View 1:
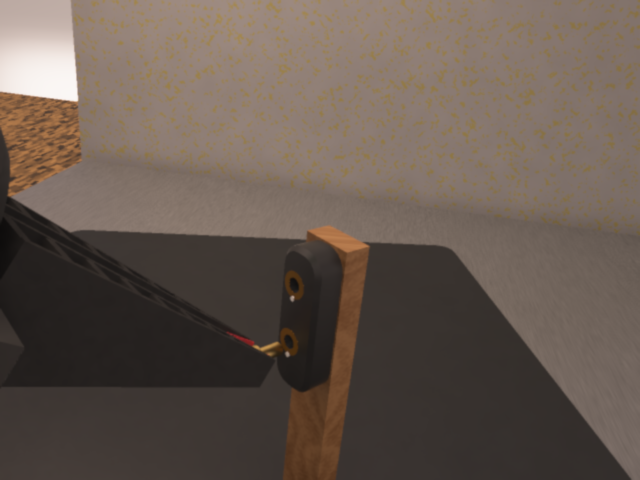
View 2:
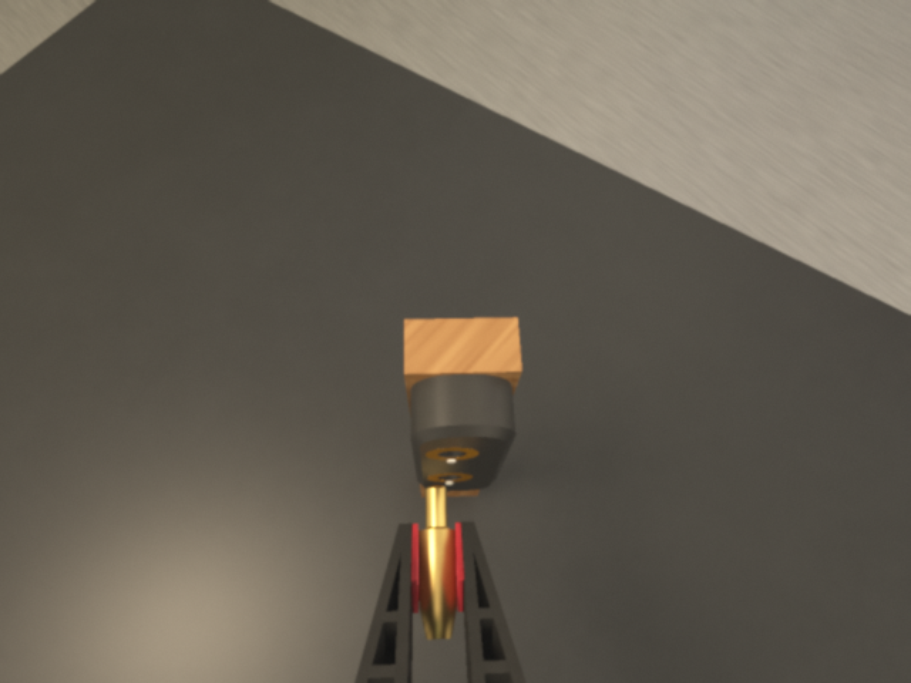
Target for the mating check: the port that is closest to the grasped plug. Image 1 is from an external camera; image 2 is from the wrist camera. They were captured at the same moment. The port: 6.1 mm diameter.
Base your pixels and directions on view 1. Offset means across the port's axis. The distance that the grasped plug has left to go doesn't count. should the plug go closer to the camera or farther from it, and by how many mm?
closer to the camera, 5.7 mm

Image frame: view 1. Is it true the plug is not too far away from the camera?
No

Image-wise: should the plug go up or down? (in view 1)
Up
